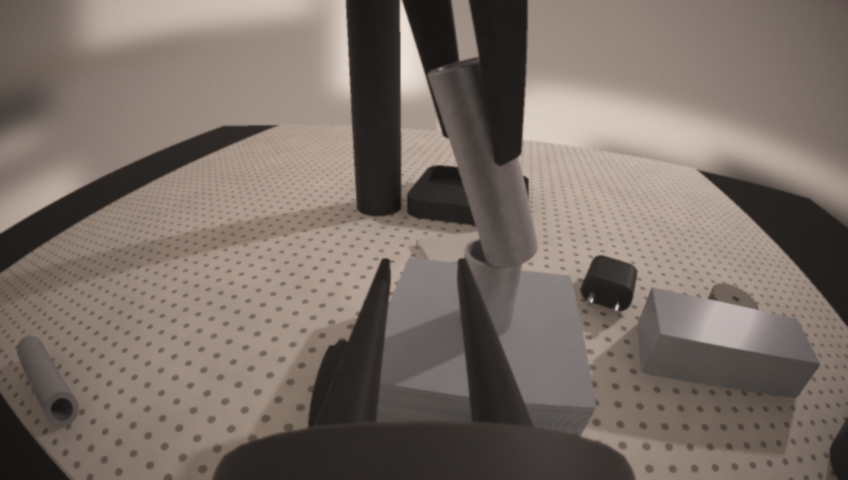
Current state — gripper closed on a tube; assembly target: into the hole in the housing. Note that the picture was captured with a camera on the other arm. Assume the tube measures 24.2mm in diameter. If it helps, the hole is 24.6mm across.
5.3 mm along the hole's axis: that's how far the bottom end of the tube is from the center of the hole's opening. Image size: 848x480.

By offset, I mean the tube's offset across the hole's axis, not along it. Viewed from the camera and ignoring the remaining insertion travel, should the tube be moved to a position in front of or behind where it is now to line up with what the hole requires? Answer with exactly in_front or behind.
behind
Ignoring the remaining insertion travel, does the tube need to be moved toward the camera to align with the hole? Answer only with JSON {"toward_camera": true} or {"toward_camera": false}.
{"toward_camera": false}
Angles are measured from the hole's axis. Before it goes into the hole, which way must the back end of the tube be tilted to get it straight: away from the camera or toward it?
The back end must be tilted 6.0° away from the camera.
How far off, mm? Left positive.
-7.7 mm
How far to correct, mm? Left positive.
7.7 mm
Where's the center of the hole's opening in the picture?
(494, 251)
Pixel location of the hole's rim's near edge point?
(492, 264)
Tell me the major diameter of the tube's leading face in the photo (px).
54 px
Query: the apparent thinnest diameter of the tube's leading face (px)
30 px
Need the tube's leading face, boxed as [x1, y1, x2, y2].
[485, 235, 537, 267]
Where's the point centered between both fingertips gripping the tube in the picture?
(480, 146)
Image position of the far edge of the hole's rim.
(496, 239)
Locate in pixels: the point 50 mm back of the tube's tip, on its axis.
(483, 145)
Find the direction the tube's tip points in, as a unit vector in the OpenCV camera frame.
[0.32, 0.82, 0.47]
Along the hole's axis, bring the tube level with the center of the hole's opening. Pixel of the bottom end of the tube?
(509, 260)
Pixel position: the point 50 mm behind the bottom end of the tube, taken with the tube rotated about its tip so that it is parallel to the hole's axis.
(525, 140)
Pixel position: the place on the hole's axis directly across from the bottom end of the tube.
(495, 241)
